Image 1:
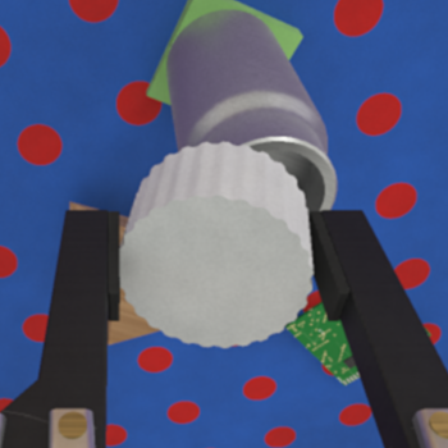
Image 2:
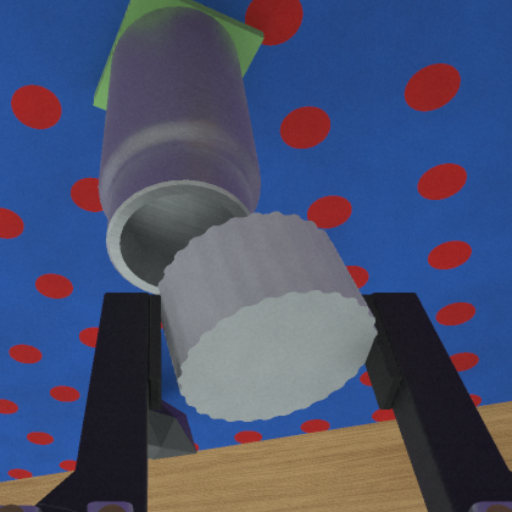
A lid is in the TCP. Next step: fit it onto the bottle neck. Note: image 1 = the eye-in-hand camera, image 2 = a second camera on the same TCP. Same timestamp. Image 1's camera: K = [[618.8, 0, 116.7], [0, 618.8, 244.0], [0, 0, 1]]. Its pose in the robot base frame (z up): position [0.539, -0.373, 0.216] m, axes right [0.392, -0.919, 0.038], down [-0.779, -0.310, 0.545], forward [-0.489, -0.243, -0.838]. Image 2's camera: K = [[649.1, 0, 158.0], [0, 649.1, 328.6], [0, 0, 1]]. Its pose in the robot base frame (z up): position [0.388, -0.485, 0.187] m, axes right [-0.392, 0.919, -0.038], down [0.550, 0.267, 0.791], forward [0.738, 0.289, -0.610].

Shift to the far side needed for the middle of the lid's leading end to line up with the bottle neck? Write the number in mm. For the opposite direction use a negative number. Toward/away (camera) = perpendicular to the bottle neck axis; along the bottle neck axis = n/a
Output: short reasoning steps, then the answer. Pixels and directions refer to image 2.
Image 2: leading end at (246,285), bottle neck at (181,245)
Image 1: leading end at (218,219), bottle neck at (267,199)
Let g be the gap along the axis, d the offset away from image 2's camera, and s the offset to the right in image 2
s ≈ 13.8 mm
In image 2 it looks 9.3 mm out along the axis: 0.64 g + 0.76 d - 0.05 s = 9.3
In image 1 it looks 0.7 mm out along the axis: 0.59 g - 0.77 d - 0.23 s = 0.7
Solving: g = 11.3 mm, d = 3.6 mm
Answer: -3.6

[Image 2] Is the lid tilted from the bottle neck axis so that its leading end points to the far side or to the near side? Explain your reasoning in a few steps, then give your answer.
Leading end at (246,285)
20 mm back along its center line: (274,354)
If it were straight, that would be at (255,354)
The difference has a component of 3.3 px to the far side
At about 3.21 px/mm, that's 3.3 / 3.21 = 1.0 mm
Its tail end leans asin(1.0 / 20) = 3° that way, so its leading end points to the near side
Answer: near side

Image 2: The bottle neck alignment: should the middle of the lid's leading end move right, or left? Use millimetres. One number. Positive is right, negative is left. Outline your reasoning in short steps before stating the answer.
Leading end at (246,285), bottle neck at (181,245)
Gap along the axis ≈ 11.3 mm
Pushed straight on, it lands at (242,252)
Its miss has a component of 59.8 px right
Scale that way ≈ 4.33 px/mm
Offset = 59.8 / 4.33 = 13.8 mm
Answer: -13.8
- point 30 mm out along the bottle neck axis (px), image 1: (294,277)
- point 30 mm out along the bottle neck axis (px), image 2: (185,342)
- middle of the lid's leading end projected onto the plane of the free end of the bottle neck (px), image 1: (212,192)
